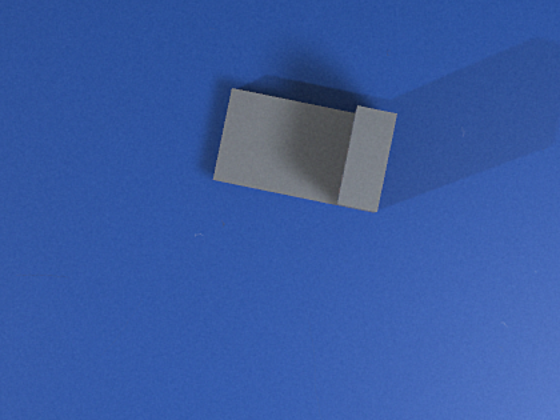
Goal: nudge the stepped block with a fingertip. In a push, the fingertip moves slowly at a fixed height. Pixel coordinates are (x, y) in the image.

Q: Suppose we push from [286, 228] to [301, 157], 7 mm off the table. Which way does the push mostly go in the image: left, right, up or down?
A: up

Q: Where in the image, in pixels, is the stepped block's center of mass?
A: [330, 155]

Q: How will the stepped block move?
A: It slides, and turns clockwise by about 35° (seen from above).
